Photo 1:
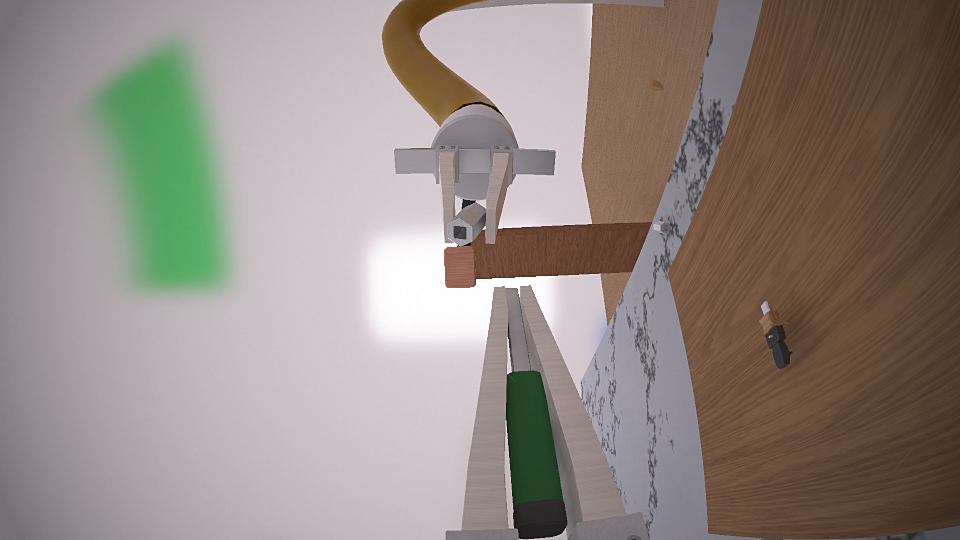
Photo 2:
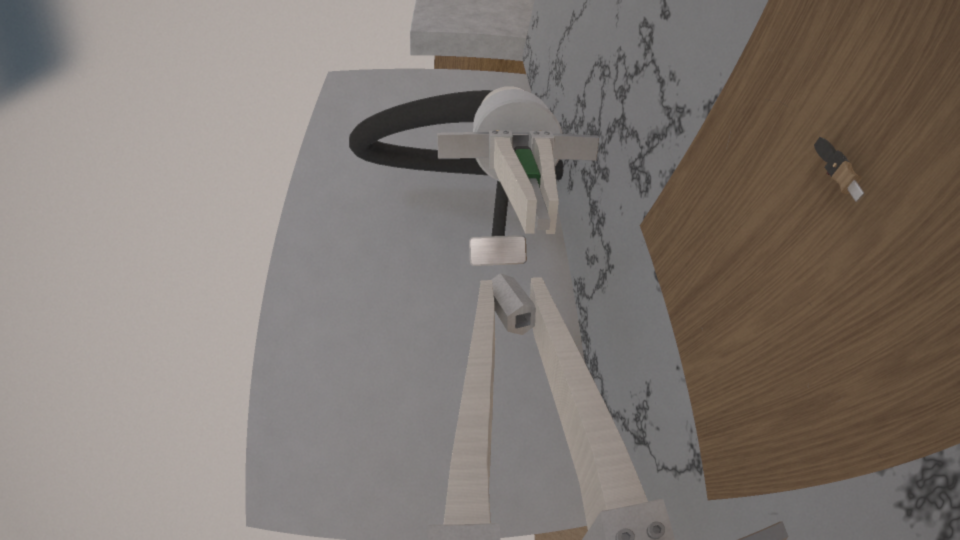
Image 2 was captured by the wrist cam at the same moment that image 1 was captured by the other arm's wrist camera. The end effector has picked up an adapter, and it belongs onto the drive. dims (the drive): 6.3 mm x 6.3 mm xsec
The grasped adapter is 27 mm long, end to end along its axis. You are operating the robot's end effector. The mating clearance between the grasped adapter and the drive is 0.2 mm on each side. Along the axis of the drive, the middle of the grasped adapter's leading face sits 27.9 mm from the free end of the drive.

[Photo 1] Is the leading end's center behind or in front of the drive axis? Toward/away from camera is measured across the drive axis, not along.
in front
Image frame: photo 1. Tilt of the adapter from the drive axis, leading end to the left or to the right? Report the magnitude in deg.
left, 17.4 degrees
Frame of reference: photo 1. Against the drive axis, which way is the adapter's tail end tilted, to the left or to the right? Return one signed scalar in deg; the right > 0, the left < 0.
17.4
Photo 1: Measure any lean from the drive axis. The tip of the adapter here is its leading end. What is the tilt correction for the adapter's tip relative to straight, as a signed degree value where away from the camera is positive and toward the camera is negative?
+7.0°
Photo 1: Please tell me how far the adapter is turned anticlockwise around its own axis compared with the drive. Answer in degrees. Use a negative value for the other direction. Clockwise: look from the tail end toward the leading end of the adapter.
1.0
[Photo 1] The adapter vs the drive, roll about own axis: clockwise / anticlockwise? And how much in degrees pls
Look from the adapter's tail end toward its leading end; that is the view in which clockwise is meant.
anticlockwise, 1.0 degrees
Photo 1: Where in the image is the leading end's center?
(460, 232)
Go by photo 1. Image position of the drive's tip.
(510, 293)
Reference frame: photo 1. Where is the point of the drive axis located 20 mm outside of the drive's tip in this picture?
(507, 269)
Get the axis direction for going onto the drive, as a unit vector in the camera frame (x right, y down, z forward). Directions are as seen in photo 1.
[0.02, 0.55, -0.83]
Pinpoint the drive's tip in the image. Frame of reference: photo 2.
(543, 224)
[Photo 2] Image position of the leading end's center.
(500, 287)
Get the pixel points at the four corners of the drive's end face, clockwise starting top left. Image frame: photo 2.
(537, 219), (550, 219), (549, 230), (536, 230)
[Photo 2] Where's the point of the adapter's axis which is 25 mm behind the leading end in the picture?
(521, 318)
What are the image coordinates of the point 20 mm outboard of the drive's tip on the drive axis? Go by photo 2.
(550, 246)
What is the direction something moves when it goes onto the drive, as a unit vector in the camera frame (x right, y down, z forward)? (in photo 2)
[-0.01, -0.59, 0.81]
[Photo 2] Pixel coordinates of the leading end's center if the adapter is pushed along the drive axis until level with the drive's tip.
(497, 253)
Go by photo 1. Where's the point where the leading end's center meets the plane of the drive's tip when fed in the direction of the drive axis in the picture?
(458, 263)
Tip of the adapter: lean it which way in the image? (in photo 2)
Right
